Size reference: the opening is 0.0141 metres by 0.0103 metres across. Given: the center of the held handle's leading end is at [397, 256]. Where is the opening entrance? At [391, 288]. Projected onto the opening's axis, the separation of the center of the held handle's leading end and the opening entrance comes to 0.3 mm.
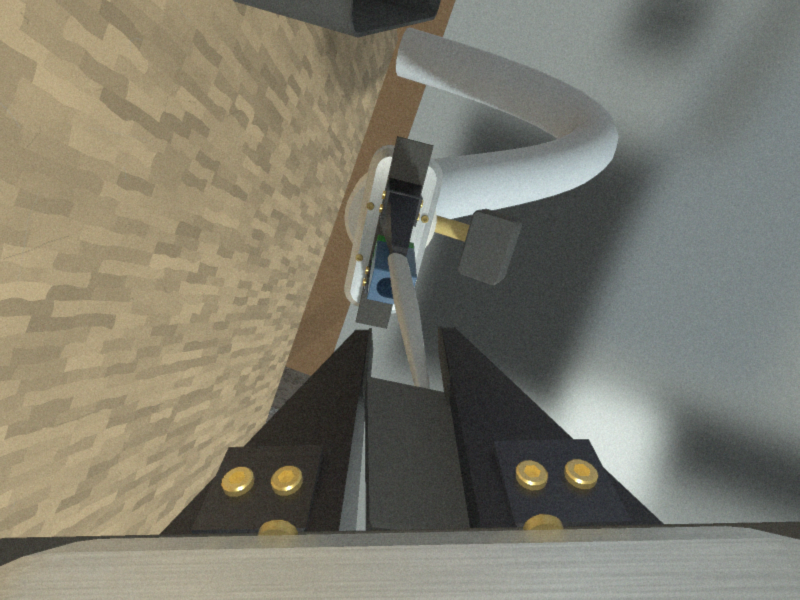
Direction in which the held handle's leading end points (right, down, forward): [-0.08, -0.46, 0.89]
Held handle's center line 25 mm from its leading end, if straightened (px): [396, 281]
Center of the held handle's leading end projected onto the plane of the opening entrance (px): [397, 256]
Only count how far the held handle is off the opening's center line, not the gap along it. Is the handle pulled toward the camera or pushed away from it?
pulled
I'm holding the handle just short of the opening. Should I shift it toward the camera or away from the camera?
I should shift it away from the camera.
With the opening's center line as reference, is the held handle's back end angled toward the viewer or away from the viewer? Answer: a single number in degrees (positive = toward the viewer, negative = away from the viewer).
1
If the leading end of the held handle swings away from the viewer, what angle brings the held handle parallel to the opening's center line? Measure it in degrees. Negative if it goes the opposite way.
-1
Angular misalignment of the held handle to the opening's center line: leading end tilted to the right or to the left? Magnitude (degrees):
4° left
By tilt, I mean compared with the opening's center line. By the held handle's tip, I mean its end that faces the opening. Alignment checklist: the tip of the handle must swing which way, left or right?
right
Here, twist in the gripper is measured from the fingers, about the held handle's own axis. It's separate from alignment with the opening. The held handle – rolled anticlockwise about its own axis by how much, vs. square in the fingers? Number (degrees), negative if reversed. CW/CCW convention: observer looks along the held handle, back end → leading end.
-19
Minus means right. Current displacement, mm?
-2 mm
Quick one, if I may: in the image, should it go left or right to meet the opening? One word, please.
left
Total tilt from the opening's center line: 4°
